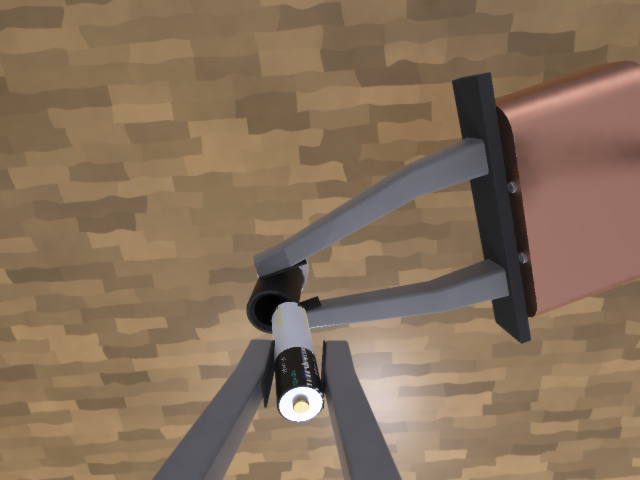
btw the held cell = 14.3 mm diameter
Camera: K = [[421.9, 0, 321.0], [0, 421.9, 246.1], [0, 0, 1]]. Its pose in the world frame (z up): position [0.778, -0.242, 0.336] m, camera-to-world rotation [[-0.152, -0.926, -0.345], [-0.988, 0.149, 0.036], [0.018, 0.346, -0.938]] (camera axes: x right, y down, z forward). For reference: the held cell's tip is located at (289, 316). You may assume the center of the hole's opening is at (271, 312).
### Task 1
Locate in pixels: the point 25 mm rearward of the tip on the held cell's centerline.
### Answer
(294, 353)
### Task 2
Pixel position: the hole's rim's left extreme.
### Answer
(253, 308)
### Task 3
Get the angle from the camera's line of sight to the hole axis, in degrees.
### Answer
32°
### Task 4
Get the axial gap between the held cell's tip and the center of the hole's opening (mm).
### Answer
5.3 mm
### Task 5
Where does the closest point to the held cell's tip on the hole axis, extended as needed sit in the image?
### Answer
(269, 319)
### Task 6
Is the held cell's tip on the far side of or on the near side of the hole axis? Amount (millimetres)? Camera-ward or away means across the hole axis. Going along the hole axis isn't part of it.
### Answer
near side, 3.6 mm
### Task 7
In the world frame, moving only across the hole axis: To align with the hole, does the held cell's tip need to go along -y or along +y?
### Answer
+y
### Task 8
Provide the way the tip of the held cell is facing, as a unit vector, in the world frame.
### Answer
[0.05, 0.12, -0.99]
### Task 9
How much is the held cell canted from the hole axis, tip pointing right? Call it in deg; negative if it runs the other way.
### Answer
-11
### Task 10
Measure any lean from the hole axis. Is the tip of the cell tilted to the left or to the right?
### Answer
The tip is tilted to the left.
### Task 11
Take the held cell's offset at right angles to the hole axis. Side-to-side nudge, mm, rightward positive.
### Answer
-7.6 mm
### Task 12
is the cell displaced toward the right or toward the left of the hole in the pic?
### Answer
toward the right
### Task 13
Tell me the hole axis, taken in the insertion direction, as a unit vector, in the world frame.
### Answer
[0.02, -0.07, -1.00]
